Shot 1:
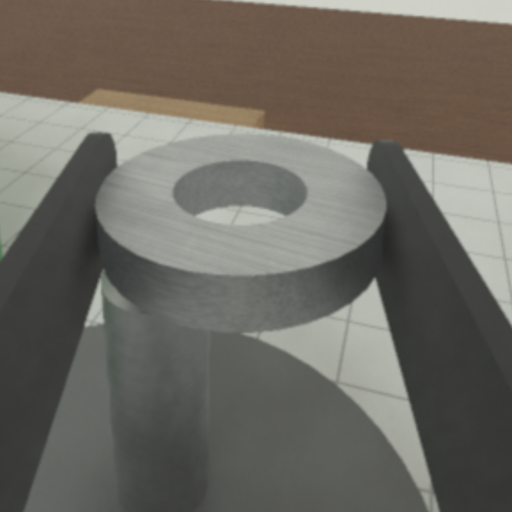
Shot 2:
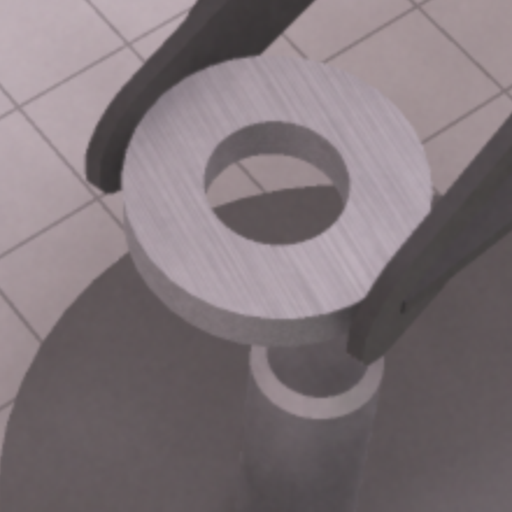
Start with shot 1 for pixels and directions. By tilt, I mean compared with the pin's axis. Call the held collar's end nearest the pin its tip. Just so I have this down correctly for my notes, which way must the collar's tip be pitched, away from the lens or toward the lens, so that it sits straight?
Away
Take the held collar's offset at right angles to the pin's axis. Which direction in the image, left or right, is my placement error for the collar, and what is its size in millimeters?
Right, 12.7 mm
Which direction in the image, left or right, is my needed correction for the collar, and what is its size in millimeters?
Left, 12.7 mm
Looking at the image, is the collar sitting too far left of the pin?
No
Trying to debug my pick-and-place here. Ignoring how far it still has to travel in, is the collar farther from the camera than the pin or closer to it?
Closer
